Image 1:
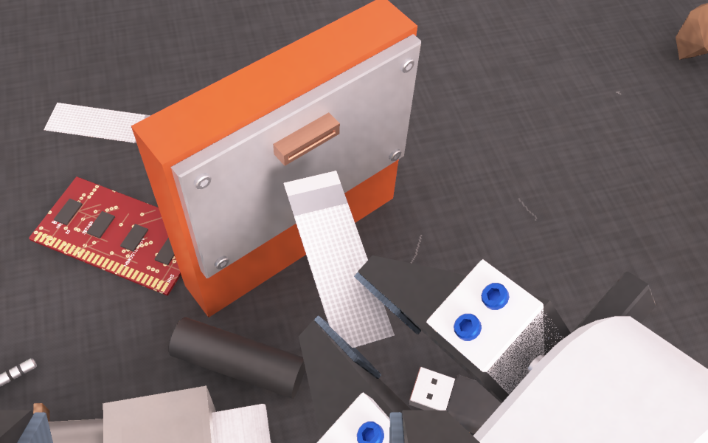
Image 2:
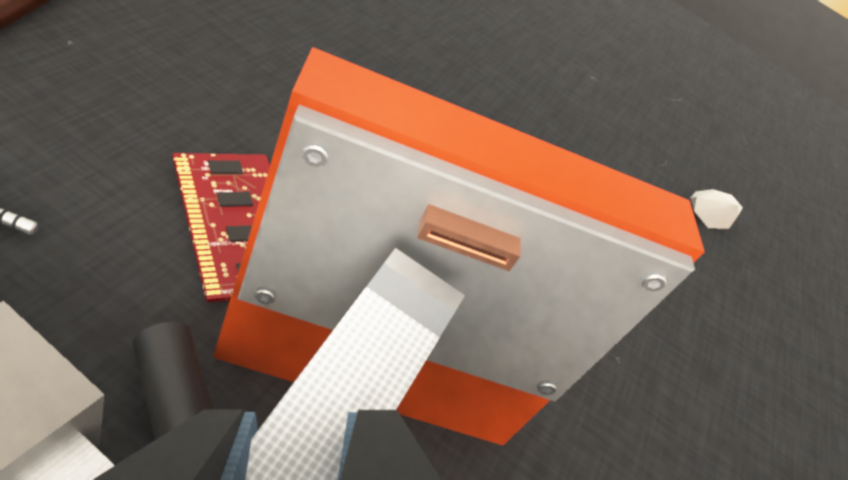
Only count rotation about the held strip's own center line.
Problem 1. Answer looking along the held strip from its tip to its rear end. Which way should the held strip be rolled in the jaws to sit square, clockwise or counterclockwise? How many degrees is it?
Clockwise, 22 degrees
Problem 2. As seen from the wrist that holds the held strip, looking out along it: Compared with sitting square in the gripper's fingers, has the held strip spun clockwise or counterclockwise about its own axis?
Clockwise
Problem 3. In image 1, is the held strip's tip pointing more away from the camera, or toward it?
Away
